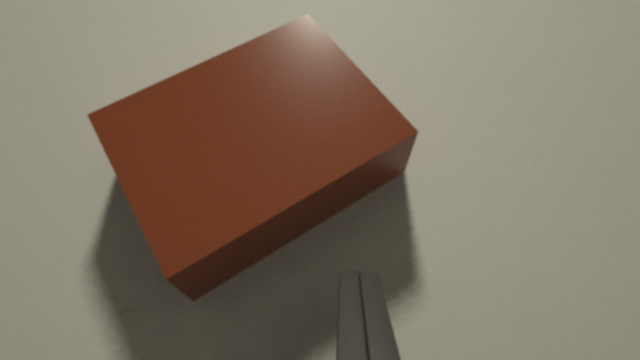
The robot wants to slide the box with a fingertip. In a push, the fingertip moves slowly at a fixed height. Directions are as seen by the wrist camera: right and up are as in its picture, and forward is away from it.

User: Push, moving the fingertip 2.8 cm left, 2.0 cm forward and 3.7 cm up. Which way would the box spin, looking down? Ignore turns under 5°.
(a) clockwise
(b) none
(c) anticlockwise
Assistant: b

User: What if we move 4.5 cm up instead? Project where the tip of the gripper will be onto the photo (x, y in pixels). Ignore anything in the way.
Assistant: (358, 148)
